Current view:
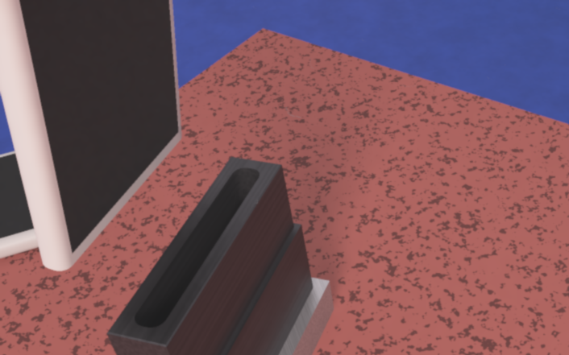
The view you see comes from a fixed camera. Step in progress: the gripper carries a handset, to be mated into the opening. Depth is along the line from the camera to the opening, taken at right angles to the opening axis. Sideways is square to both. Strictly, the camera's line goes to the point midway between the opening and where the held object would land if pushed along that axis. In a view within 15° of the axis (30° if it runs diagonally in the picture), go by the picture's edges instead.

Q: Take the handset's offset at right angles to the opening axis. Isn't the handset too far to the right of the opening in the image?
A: No
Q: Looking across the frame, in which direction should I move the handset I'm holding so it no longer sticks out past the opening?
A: To the right.
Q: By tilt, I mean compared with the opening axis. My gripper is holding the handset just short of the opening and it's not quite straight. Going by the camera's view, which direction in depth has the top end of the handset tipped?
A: Toward the camera
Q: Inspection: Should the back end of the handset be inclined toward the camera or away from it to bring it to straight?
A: The back end should be inclined 5° away from the camera.
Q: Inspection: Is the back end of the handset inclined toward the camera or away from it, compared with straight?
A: The back end is inclined 5° toward the camera.
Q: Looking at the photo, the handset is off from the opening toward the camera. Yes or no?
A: No
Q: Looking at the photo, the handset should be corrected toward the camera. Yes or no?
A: Yes
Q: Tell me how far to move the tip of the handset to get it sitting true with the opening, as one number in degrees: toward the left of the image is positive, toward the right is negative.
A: -9°
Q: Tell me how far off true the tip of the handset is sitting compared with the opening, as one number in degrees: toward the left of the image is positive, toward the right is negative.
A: 9°
